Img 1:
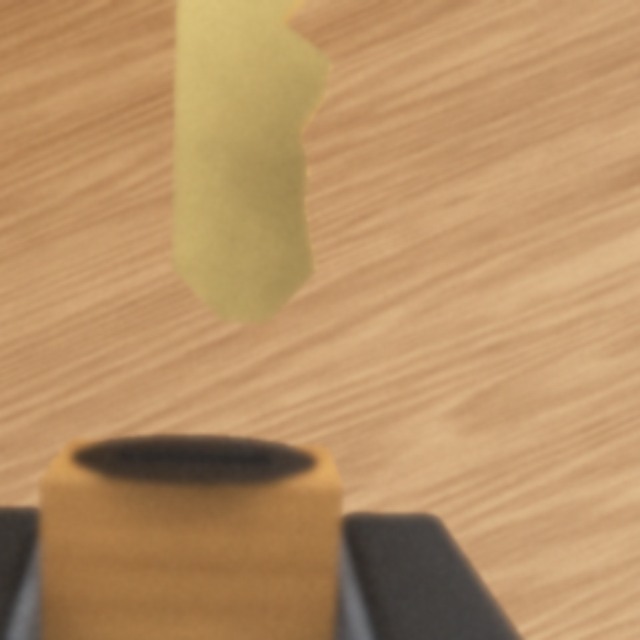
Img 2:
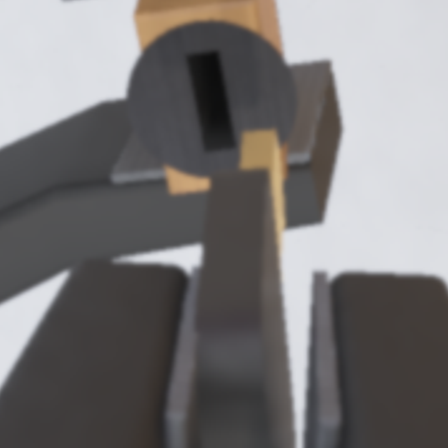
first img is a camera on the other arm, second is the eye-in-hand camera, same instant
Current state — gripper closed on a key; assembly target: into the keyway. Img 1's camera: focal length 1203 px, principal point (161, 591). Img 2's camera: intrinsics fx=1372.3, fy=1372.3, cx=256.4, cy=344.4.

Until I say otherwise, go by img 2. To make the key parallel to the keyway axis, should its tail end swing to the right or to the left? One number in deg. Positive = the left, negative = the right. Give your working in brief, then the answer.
Tip at (265, 164)
30 mm back along its center line: (256, 375)
If it were straight, that would be at (256, 375)
The difference has a component of 0.0 px to the left
At about 15.65 px/mm, that's 0.0 / 15.65 = 0.0 mm
Its tail end leans asin(0.0 / 30) = 0° that way
Final answer: 0

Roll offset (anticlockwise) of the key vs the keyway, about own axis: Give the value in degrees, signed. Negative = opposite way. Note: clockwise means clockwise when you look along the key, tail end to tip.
-3

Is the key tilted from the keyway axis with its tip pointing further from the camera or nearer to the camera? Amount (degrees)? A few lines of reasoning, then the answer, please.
If it were straight, the key would be seen about 26° from end-on
It's seen about 26° from end-on
Its tail end leans 26 - 26 = 0°
Final answer: 0°

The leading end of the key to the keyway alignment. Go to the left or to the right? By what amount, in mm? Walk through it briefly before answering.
Tip at (265, 164), keyway at (211, 102)
Gap along the axis ≈ 7.7 mm
Pushed straight in, it lands at (266, 124)
Its miss has a component of 56.6 px to the right
Scale that way ≈ 11.59 px/mm
Offset = 56.6 / 11.59 = 4.9 mm
Final answer: left, 4.9 mm

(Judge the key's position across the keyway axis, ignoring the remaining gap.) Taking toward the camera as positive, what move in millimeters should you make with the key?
1.6 mm

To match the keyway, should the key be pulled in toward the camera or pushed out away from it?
Pulled in
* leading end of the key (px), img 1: (245, 320)
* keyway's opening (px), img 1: (194, 458)
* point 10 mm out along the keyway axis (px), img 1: (198, 284)
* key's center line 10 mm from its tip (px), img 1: (252, 144)
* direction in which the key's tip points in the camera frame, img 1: [-0.02, 0.95, 0.31]
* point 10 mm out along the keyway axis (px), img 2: (205, 153)
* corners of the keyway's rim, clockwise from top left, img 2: (185, 54), (219, 49), (237, 148), (204, 152)
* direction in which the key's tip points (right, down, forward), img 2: [0.02, -0.56, 0.83]
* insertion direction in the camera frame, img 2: [0.02, -0.56, 0.83]
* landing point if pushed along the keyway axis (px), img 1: (241, 445)
